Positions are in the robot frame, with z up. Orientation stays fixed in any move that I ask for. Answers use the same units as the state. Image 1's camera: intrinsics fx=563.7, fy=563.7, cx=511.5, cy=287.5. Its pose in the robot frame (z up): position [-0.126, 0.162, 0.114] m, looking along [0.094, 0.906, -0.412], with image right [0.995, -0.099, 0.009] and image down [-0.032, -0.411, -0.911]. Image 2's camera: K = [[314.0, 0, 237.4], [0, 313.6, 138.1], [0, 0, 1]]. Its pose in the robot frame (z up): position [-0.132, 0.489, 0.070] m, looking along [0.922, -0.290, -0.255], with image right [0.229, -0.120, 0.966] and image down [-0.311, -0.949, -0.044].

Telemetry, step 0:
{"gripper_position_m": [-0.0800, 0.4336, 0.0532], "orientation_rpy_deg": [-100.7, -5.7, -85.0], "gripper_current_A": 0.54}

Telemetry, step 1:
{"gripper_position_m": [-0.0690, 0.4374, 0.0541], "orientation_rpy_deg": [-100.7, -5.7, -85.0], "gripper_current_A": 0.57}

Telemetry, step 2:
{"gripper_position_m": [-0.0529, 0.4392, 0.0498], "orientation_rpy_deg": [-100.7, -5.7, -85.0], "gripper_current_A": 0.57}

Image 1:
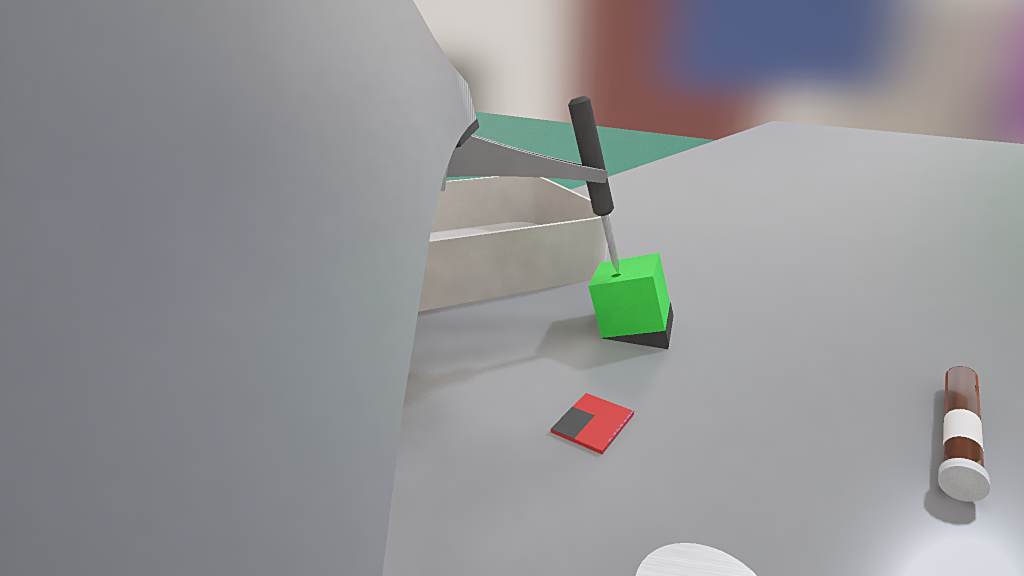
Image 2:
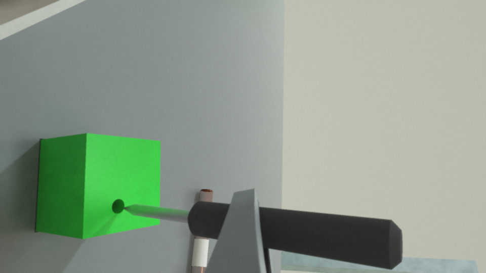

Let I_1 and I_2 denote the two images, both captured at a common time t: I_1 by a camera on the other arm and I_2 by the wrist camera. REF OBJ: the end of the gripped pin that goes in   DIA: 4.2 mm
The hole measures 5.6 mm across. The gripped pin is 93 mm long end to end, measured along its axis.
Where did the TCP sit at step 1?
[-0.0690, 0.4374, 0.0541]
